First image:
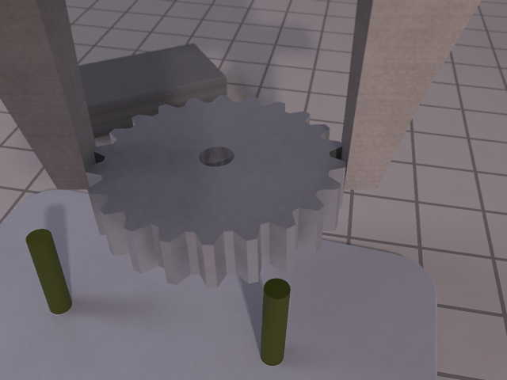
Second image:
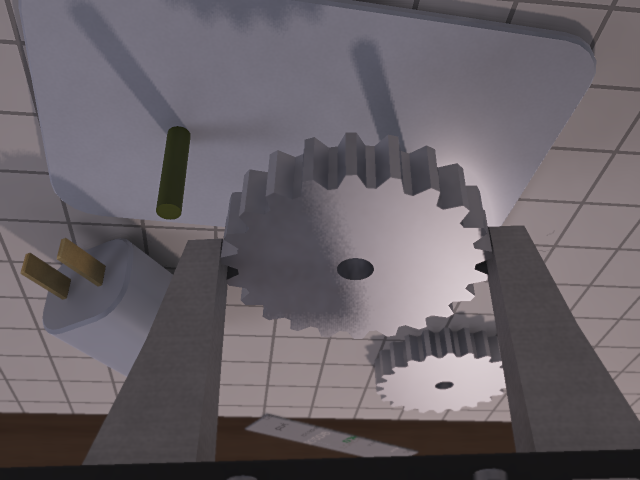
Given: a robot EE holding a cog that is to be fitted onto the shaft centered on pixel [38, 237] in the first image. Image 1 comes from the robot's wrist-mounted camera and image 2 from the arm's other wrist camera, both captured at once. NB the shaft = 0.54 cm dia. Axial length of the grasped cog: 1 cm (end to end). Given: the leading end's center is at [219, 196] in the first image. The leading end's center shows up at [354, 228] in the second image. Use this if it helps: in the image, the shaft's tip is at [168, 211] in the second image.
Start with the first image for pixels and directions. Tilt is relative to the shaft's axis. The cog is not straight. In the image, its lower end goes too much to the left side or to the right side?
right
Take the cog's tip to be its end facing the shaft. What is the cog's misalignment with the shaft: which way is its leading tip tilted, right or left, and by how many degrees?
Right, 2 degrees
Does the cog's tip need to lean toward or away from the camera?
It needs to lean away from the camera.
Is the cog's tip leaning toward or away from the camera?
It's leaning toward the camera.
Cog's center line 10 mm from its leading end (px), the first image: [216, 157]
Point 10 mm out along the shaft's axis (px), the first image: [27, 202]
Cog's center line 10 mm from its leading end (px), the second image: [355, 268]
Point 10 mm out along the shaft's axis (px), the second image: [163, 249]
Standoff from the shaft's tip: 10 mm
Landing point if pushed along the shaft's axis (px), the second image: [352, 190]
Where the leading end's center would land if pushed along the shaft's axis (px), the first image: [220, 230]
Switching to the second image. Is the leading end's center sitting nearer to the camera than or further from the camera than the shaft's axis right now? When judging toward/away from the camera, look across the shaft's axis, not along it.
Nearer
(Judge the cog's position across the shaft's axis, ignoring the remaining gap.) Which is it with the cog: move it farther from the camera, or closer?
Move it farther from the camera, 9 mm.
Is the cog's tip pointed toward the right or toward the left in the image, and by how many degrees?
Toward the right, 3°
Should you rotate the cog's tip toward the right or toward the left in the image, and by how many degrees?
Toward the left, 3°
